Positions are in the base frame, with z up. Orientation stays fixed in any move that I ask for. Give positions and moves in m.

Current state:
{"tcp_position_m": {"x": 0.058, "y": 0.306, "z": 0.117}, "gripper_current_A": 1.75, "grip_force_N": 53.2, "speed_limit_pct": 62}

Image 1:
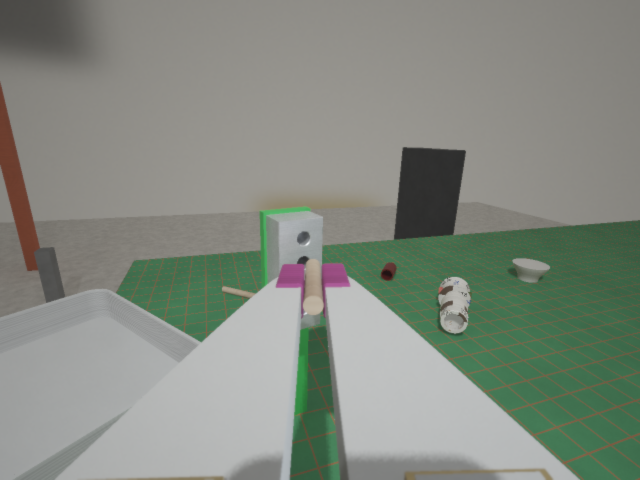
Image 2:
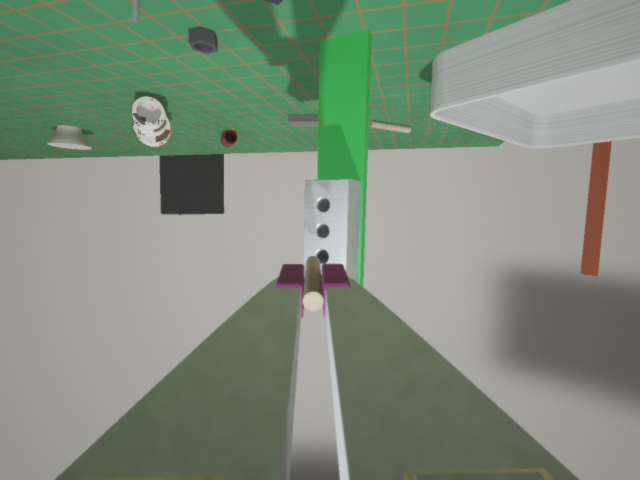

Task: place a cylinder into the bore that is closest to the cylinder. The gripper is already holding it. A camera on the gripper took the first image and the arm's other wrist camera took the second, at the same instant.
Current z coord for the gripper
0.117
